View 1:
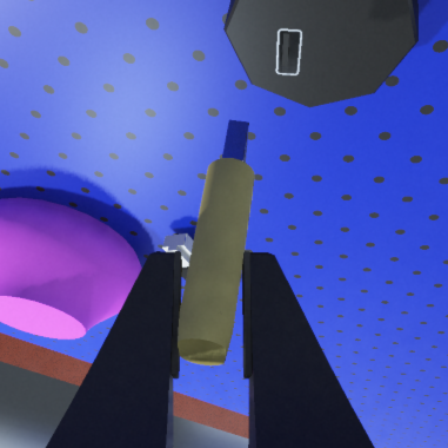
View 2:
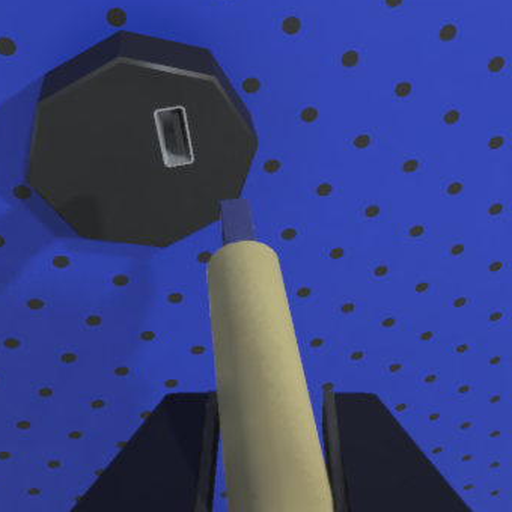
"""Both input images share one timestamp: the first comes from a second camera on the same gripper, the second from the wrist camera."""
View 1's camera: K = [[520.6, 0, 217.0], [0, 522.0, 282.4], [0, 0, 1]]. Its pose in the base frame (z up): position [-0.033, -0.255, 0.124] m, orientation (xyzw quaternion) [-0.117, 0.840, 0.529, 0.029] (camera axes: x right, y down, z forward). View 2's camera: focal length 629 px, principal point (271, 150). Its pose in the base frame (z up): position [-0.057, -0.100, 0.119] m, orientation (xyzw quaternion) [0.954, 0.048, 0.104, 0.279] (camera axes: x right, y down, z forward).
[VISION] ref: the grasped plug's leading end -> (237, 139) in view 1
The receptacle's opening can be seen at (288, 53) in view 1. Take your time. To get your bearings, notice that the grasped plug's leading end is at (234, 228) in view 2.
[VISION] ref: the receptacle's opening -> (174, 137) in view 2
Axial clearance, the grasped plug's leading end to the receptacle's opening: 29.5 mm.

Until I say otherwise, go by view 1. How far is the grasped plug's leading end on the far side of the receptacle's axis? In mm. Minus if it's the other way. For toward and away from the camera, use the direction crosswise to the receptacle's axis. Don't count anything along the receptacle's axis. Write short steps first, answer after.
View 1: tip at (237, 139), receptacle at (288, 53)
View 2: tip at (234, 228), receptacle at (174, 137)
Let g be the gap along the axis, d the offset away from view 1's camera, and s the offset to the right in view 1
s ≈ -8.2 mm
In view 1 it looks 19.0 mm out along the axis: 0.64 g + 0.77 d + 0.03 s = 19.0
In view 2 it looks 15.1 mm out along the axis: 0.53 g - 0.85 d - 0.03 s = 15.1
Solving: g = 29.2 mm, d = 0.7 mm
Answer: 0.7

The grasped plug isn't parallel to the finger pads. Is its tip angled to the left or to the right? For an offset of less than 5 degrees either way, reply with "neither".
right

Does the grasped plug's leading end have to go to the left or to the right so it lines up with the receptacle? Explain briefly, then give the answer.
Tip at (237, 139), receptacle at (288, 53)
Gap along the axis ≈ 29.5 mm
Pushed straight in, it lands at (256, 49)
Its miss has a component of 32.7 px to the left
Scale that way ≈ 3.97 px/mm
Offset = 32.7 / 3.97 = 8.2 mm
Answer: right

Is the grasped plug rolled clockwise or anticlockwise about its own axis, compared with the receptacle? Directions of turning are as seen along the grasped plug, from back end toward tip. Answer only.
clockwise
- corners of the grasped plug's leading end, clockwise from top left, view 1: (228, 118), (249, 121), (246, 157), (227, 155)
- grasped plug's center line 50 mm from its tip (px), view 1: (203, 345)
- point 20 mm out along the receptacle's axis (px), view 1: (279, 112)
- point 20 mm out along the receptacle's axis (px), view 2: (179, 199)
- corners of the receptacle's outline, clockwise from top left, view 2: (155, 111), (182, 107), (192, 161), (167, 165)
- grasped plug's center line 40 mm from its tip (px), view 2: (272, 471)
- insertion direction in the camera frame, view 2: [-0.17, -0.54, 0.82]
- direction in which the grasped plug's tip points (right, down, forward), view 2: [-0.15, -0.54, 0.83]
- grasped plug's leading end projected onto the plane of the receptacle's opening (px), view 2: (216, 131)
